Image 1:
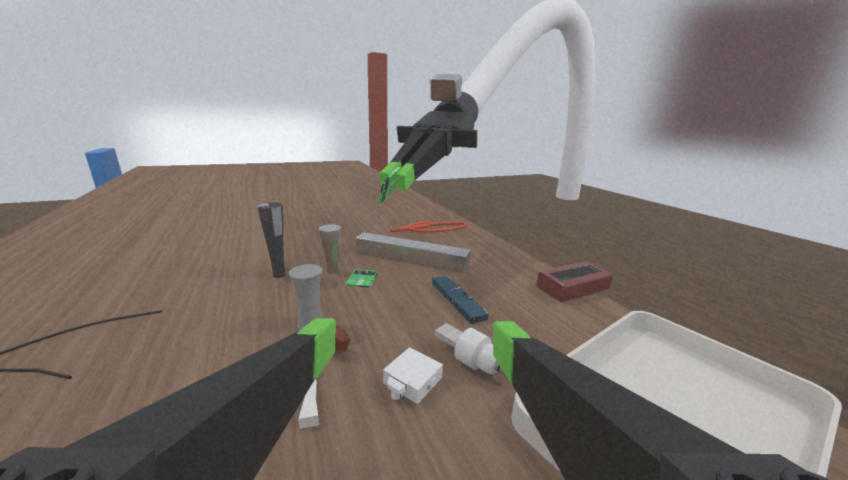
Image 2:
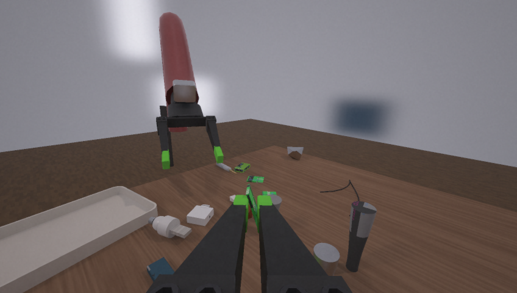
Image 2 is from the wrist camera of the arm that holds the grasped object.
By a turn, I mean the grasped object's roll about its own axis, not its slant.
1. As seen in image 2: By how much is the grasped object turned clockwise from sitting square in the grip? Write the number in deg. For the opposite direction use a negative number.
-20

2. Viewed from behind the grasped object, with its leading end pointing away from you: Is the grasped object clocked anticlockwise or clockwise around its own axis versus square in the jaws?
Anticlockwise

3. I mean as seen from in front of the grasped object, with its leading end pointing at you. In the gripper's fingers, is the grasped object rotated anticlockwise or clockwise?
Clockwise

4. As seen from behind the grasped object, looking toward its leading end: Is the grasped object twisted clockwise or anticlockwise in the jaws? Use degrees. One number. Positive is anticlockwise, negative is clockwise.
20

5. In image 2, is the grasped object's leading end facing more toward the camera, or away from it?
Away
